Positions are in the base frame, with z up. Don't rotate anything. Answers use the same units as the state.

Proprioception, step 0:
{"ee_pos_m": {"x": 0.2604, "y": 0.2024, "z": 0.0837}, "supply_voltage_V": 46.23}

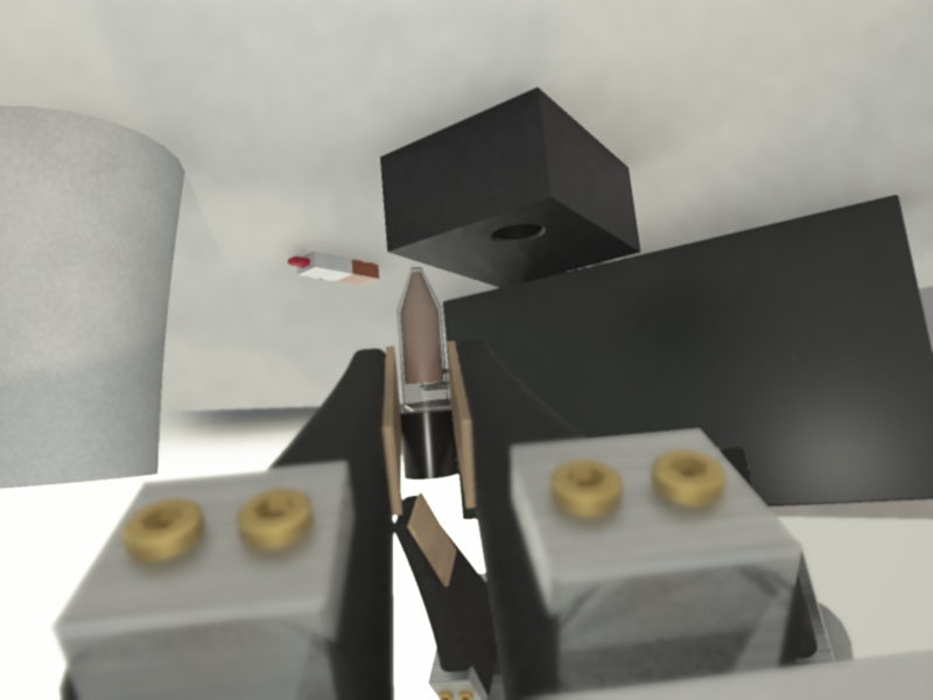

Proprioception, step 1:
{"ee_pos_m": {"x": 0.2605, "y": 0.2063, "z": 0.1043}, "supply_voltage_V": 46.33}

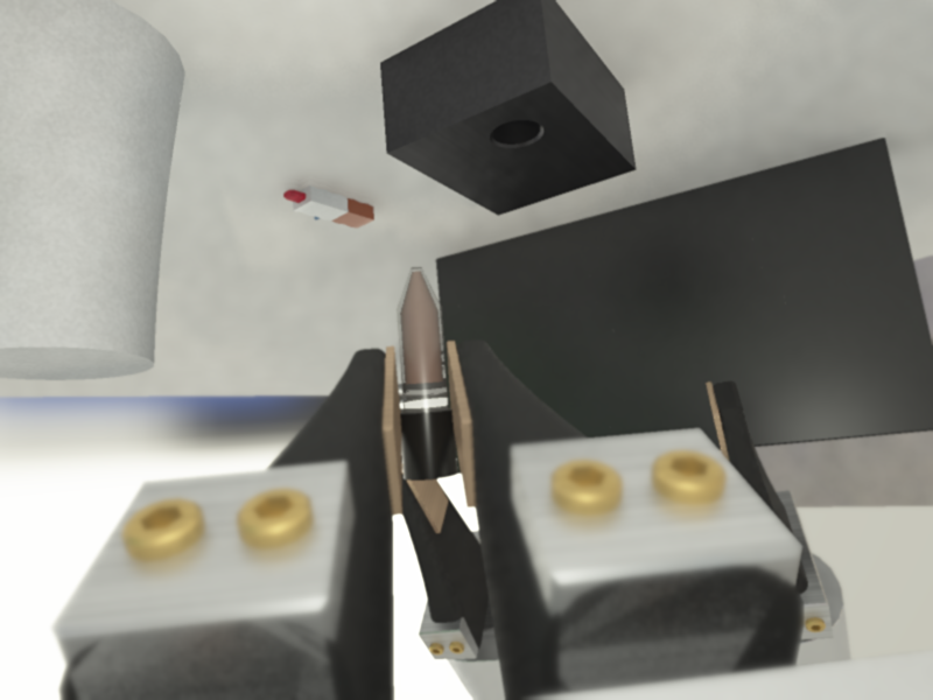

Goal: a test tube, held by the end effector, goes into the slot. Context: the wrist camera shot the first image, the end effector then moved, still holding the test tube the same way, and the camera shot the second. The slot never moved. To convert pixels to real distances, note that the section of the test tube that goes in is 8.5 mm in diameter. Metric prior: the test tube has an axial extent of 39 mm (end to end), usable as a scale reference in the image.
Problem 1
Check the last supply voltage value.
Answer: 46.33 V
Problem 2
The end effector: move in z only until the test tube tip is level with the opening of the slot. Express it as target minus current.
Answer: {"x": 0.0000, "y": 0.0000, "z": -0.0281}
